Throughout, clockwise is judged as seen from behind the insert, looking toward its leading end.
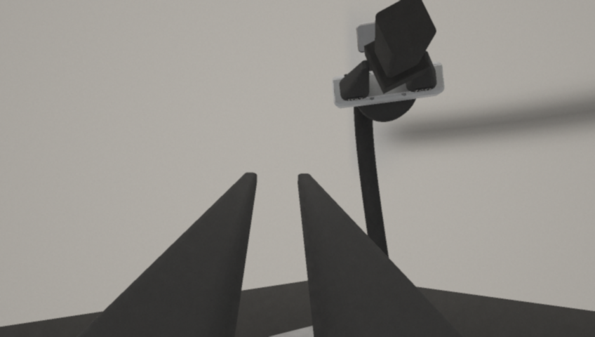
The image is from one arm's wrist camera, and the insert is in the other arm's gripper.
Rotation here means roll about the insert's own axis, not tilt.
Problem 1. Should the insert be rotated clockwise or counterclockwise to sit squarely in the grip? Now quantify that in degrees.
19 deg counterclockwise

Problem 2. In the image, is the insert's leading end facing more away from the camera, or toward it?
Toward

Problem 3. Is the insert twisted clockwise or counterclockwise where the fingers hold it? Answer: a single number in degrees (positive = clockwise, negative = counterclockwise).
19
